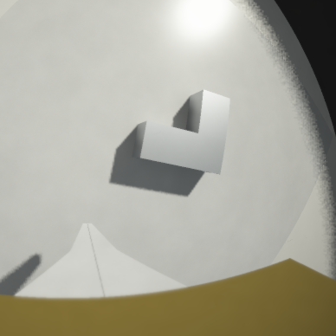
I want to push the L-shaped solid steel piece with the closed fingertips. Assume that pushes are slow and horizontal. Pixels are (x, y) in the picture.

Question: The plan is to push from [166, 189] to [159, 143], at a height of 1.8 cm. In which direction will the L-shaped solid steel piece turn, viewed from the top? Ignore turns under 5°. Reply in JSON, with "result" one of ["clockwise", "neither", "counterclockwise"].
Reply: {"result": "clockwise"}
